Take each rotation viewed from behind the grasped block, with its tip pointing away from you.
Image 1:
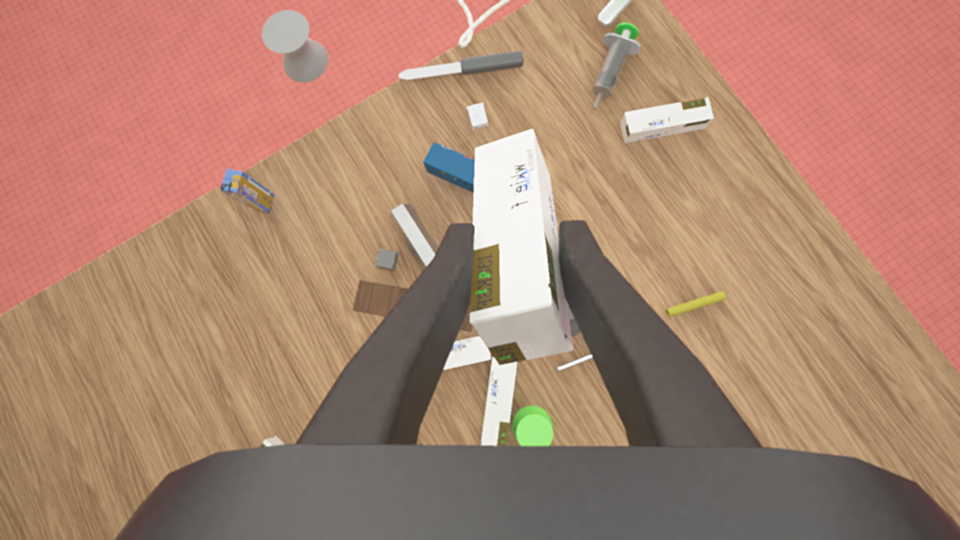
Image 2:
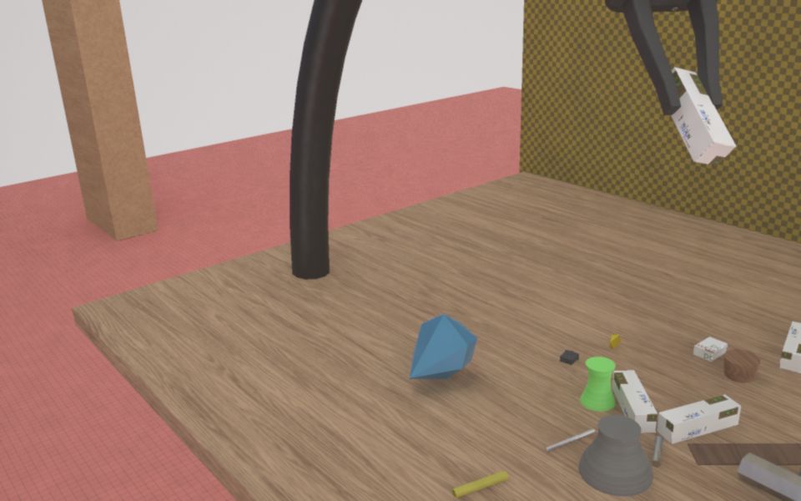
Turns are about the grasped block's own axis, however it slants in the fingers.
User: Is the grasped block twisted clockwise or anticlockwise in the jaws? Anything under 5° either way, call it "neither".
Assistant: Anticlockwise
